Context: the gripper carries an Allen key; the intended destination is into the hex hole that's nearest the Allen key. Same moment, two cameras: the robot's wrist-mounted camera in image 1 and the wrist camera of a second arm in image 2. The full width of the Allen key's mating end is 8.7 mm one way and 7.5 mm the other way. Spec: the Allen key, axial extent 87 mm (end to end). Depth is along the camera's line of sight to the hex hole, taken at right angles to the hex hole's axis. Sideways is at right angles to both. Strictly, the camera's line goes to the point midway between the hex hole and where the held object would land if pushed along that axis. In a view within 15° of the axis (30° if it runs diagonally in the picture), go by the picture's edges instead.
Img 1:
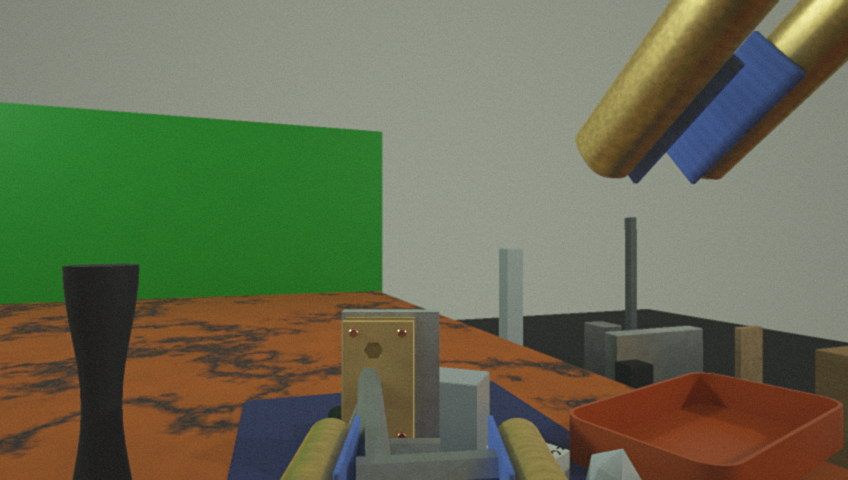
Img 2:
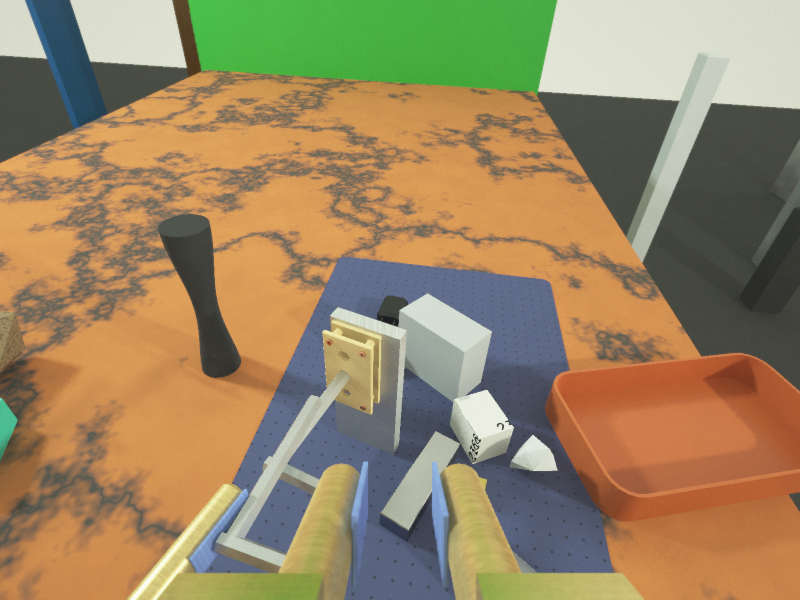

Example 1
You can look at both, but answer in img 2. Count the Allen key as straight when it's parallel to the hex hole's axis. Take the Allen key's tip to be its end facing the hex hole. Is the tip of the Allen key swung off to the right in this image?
No.

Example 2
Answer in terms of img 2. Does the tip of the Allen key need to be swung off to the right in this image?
Yes.

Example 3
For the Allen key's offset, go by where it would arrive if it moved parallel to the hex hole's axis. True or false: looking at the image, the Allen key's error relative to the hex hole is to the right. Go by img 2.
True

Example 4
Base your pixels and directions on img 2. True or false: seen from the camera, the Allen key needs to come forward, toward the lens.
True

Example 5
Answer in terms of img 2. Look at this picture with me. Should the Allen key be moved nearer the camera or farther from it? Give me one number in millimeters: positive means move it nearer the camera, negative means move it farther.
+1.6 mm

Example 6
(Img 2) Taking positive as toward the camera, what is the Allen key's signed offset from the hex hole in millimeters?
-1.6 mm
